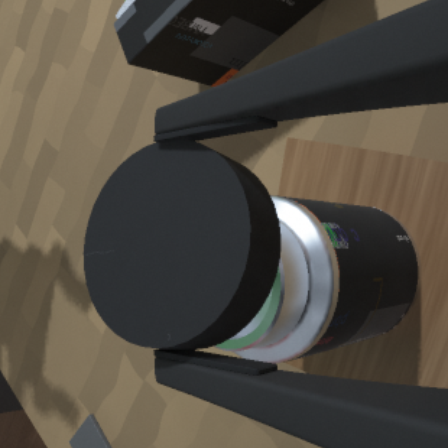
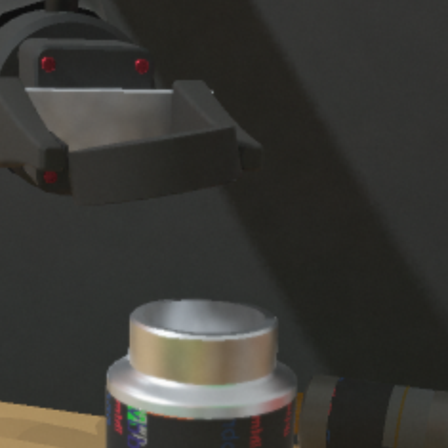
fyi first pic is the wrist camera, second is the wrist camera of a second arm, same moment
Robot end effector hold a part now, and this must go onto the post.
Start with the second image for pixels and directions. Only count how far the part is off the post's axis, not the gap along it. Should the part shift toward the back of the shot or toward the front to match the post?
Toward the front
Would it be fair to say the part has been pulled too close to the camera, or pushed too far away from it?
pushed
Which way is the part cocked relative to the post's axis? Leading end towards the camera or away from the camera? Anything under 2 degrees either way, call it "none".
towards
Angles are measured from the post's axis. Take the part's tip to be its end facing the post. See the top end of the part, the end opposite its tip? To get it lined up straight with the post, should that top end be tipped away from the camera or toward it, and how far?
Toward the camera, 5 degrees.
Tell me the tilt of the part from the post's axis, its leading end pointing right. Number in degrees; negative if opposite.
11
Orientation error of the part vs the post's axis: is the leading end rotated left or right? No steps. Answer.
right
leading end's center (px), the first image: [193, 250]
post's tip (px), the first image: [226, 282]
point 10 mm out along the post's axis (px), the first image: [205, 284]
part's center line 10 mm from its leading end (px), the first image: [170, 244]
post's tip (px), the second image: [204, 315]
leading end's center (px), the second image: [158, 190]
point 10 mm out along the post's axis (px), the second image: [205, 282]
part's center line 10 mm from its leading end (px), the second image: [152, 156]
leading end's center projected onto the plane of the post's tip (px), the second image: [156, 302]
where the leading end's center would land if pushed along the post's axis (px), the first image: [270, 250]
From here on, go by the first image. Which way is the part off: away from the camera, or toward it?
toward
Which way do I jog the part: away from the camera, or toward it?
away
